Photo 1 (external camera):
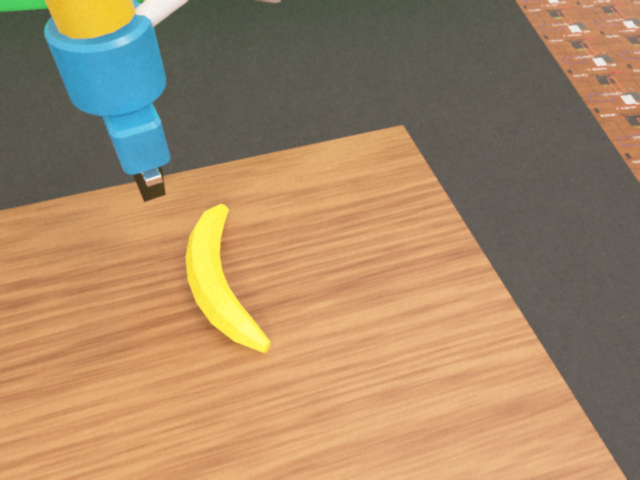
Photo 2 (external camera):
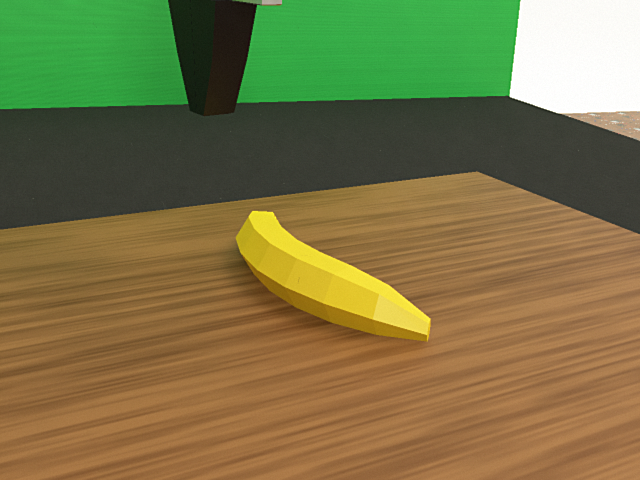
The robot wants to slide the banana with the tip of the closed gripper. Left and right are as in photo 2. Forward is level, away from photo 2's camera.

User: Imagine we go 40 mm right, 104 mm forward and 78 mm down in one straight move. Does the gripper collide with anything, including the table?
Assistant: No
